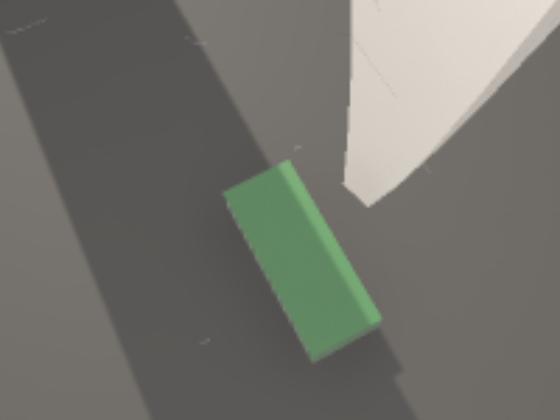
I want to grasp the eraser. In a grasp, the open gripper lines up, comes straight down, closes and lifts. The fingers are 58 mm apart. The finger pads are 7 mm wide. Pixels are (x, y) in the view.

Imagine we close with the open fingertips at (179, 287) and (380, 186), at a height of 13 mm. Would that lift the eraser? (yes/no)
no
